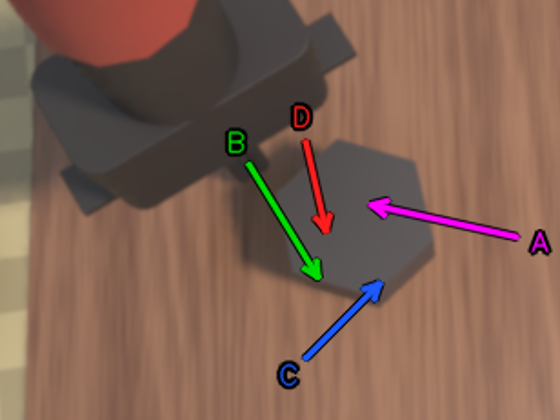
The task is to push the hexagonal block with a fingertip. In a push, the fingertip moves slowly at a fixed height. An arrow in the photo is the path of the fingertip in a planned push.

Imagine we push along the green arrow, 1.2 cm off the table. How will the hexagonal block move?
It slides, and turns counterclockwise by about 45° (seen from above).
